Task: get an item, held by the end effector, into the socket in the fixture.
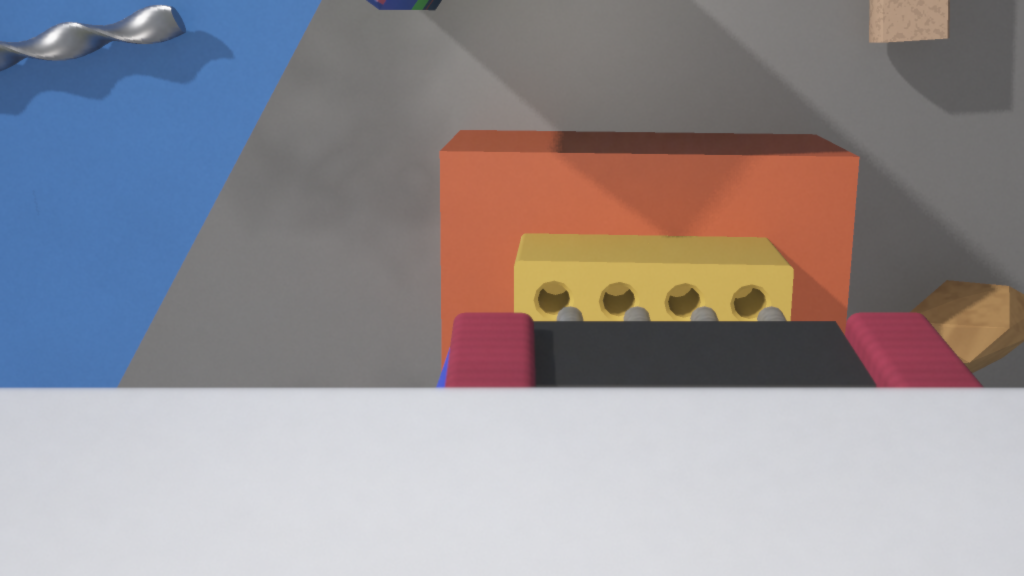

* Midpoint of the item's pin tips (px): [670, 318]
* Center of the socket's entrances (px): [651, 302]
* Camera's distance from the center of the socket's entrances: 14.0 cm
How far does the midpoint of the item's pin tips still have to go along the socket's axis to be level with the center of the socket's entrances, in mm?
Unclear when looking along the axis: about 0 to 15 mm. A look from the side would help.
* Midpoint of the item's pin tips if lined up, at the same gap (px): [653, 309]
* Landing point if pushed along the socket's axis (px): [667, 311]
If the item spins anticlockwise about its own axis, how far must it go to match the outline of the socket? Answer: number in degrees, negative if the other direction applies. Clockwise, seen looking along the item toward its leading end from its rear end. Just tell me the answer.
0
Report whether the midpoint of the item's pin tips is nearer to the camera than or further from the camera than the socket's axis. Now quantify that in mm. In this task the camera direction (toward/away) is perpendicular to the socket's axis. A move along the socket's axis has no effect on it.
1.7 mm further
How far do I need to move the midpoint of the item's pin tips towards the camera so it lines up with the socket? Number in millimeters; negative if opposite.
1.7
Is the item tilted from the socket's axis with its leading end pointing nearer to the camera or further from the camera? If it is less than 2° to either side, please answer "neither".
Nearer
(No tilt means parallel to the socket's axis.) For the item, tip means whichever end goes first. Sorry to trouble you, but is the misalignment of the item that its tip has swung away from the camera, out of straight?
No
